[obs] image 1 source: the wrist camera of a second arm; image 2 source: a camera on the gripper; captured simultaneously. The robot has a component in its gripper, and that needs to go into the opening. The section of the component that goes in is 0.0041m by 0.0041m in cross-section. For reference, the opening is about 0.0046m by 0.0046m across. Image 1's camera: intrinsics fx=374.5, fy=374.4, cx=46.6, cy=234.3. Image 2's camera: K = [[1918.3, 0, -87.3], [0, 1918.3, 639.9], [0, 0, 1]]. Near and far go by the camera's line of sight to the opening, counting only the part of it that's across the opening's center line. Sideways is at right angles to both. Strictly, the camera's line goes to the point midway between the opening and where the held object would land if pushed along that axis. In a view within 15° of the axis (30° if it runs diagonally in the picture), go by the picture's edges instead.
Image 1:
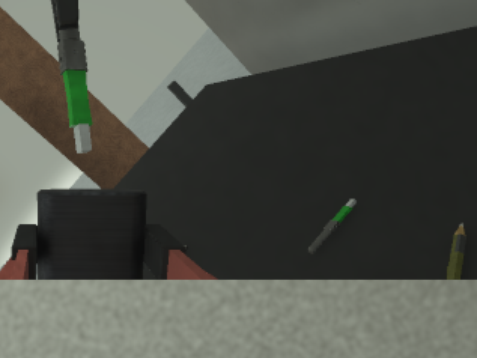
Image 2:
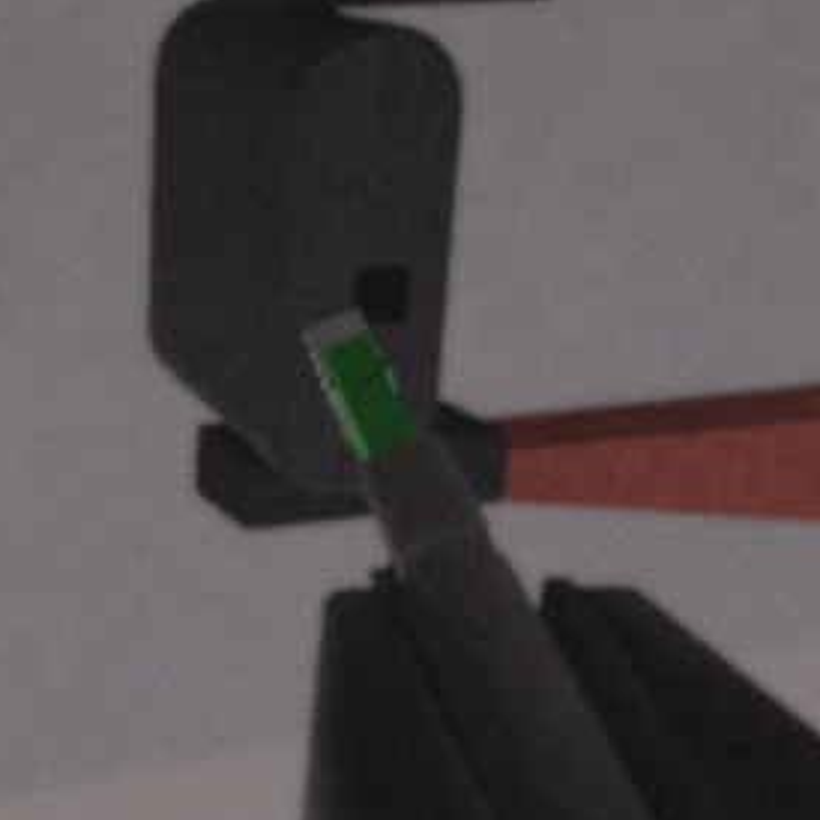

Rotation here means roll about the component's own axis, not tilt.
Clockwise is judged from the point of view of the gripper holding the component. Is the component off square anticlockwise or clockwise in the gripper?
anticlockwise

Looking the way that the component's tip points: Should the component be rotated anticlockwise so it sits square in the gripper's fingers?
no

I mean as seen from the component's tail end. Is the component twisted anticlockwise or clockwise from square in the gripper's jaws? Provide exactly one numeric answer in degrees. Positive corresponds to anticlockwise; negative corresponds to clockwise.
+23

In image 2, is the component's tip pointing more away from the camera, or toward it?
away

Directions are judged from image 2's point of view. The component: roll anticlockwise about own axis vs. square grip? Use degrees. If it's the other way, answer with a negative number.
+23
